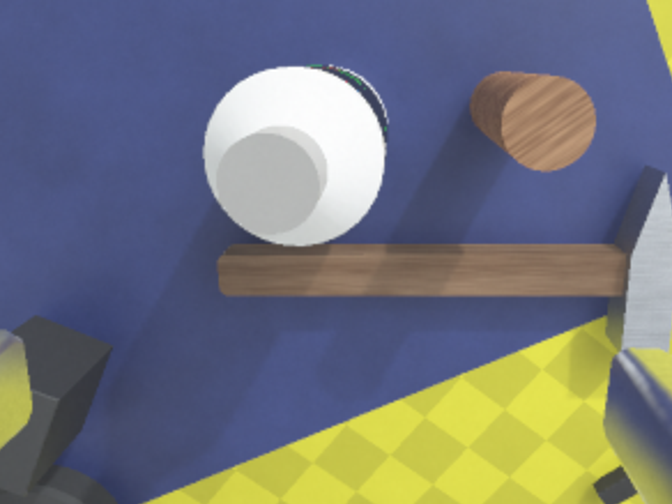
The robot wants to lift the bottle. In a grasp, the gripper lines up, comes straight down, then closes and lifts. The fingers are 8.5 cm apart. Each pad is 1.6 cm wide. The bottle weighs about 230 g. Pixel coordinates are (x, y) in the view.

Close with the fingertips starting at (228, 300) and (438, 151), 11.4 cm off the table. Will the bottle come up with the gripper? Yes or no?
No
